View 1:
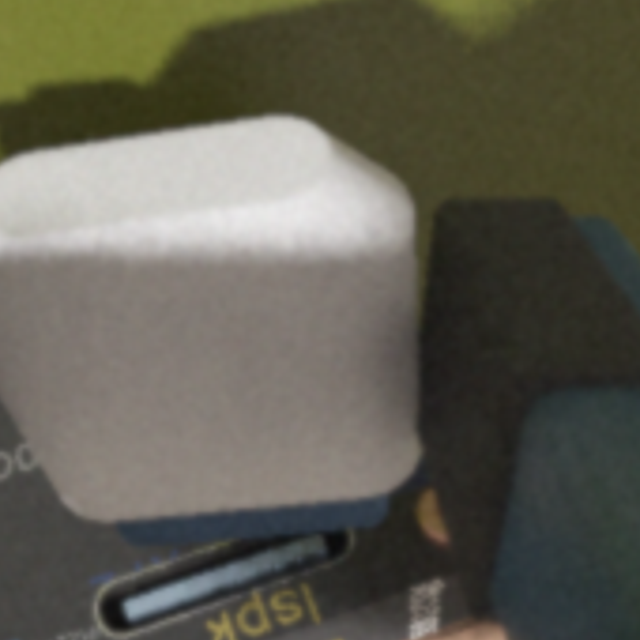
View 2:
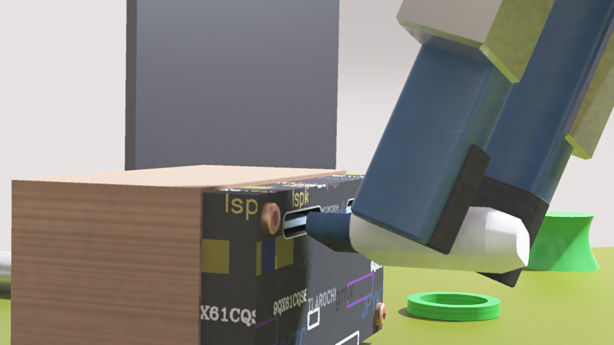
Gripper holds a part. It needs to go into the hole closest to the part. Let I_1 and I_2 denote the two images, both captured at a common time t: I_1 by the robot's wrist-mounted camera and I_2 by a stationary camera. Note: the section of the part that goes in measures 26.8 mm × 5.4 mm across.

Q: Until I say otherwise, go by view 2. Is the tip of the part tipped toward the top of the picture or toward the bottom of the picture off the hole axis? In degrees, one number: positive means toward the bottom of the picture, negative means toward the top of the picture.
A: 0
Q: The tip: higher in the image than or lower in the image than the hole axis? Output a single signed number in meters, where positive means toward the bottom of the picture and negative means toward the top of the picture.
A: 0.0023
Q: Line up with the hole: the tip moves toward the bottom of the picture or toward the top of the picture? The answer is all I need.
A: up
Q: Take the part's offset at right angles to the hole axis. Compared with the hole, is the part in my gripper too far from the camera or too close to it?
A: It's too close to the camera.
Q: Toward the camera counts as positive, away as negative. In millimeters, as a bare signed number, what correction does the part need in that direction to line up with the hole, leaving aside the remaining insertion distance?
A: -4.2
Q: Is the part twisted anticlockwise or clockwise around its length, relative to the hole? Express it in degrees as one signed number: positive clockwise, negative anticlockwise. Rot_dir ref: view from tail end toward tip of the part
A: 16
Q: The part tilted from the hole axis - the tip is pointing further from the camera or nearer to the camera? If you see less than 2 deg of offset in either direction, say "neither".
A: neither
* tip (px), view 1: (251, 512)
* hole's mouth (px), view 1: (224, 572)
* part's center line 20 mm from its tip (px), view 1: (217, 404)
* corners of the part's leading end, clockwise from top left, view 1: (122, 500), (383, 475), (390, 526), (120, 550)
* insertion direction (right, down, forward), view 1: [0.17, 0.62, 0.76]
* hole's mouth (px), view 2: (303, 221)
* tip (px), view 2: (322, 232)
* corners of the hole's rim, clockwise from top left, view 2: (283, 214), (321, 206), (321, 228), (282, 238)
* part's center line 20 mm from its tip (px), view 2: (405, 237)
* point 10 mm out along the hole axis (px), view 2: (342, 223)
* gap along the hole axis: 0.0066 m
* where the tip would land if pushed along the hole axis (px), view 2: (296, 231)
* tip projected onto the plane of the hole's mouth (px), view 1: (259, 542)
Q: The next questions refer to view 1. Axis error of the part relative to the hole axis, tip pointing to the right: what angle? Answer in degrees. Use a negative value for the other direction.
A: 1
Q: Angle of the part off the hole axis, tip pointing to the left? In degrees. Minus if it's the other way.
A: -1
